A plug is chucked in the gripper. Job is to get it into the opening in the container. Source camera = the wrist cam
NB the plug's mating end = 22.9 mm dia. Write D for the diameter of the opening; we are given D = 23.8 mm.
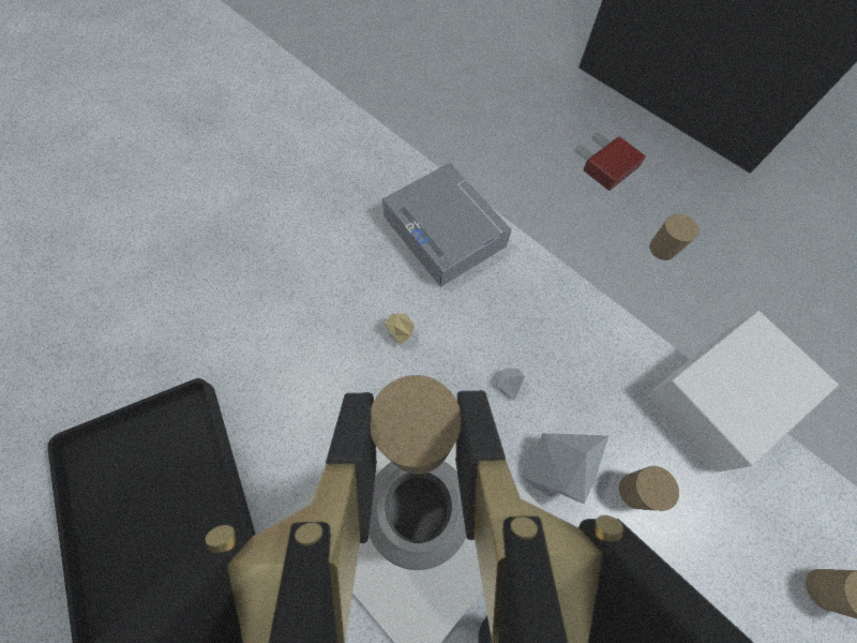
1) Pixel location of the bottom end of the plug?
(418, 439)
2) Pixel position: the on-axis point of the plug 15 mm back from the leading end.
(416, 429)
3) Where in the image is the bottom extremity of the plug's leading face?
(417, 474)
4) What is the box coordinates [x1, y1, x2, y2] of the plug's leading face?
[385, 406, 451, 473]
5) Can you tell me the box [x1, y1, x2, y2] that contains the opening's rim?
[384, 470, 451, 543]
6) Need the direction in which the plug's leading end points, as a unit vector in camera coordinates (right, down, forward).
[0.01, 0.42, 0.91]
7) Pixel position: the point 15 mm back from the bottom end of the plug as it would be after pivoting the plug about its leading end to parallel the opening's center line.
(418, 430)
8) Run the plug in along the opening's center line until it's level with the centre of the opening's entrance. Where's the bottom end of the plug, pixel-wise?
(417, 450)
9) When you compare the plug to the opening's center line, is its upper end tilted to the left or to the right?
left
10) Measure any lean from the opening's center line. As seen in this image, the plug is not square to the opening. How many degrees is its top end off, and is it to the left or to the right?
2 degrees, to the left
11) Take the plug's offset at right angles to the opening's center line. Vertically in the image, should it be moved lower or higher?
Lower
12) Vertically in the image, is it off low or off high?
High
